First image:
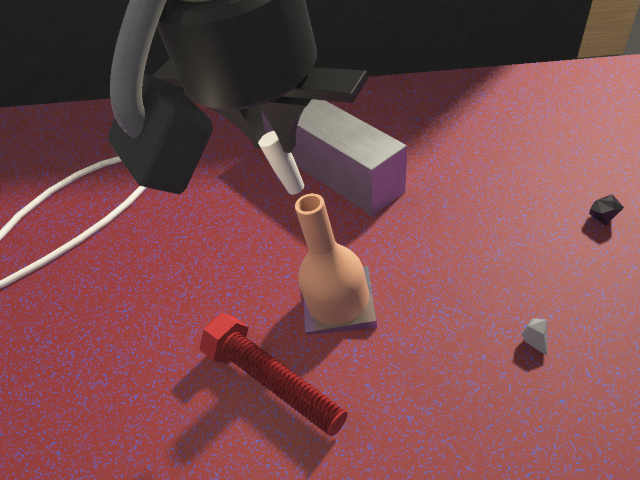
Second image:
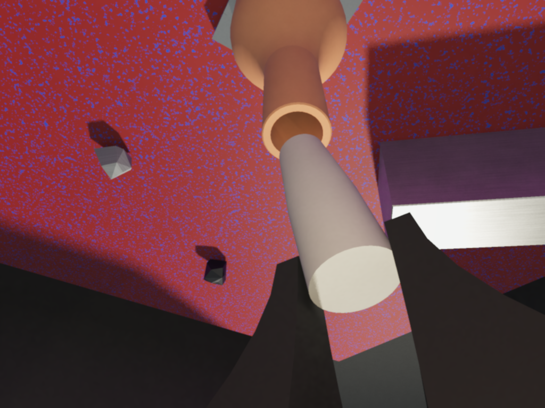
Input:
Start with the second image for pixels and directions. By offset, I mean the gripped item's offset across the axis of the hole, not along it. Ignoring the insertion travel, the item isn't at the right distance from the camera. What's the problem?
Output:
It's too close to the camera.
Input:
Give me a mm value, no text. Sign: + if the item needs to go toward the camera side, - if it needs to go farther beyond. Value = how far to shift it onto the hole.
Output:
-5.3
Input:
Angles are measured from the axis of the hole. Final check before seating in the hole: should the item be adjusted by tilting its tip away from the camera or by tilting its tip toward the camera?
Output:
It should be adjusted by tilting its tip 4.6° toward the camera.
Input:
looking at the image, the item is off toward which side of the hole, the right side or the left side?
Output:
the right side
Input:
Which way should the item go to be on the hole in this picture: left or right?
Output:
left
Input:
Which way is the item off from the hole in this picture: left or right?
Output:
right
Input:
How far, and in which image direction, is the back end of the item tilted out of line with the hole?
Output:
9.3° to the right
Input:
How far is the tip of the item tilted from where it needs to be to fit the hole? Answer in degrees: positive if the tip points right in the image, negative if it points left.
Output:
-9.3°
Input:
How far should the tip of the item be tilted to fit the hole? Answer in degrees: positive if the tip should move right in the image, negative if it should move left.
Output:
+9.3°
